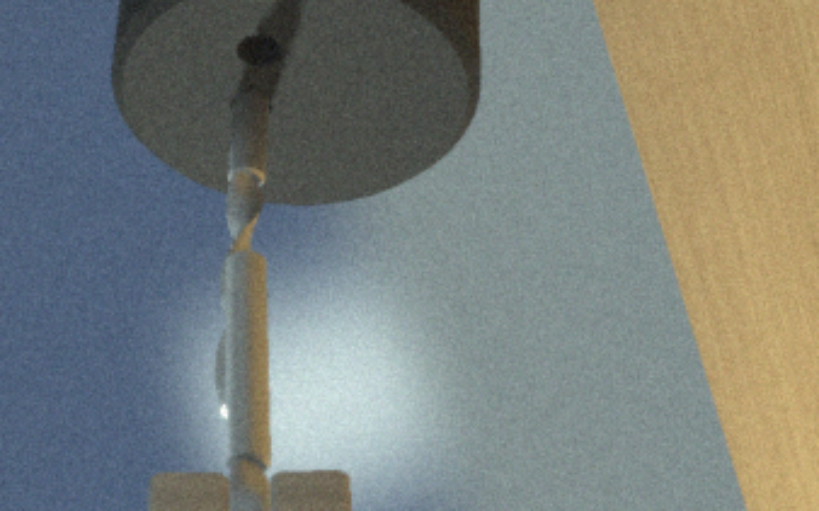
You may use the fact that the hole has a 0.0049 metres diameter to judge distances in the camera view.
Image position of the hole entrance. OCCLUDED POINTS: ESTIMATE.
[259, 51]
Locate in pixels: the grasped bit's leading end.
[245, 260]
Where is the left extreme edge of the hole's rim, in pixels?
[237, 49]
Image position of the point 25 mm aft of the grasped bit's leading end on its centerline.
[249, 477]
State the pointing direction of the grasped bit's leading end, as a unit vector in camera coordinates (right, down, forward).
[-0.02, -0.89, 0.46]
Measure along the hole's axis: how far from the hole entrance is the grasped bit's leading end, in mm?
27.5 mm
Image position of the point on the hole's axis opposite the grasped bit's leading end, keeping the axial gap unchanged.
[245, 260]
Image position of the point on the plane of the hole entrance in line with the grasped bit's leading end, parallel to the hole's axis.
[259, 51]
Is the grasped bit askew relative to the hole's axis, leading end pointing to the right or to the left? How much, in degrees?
Left, 4 deg
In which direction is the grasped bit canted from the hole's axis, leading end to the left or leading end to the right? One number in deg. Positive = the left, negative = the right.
4
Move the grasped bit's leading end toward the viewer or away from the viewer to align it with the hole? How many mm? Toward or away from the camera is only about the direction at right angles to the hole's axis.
0.0 mm
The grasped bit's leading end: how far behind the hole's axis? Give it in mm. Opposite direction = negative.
0.0
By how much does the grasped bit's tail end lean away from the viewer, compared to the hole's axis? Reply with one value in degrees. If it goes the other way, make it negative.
-3
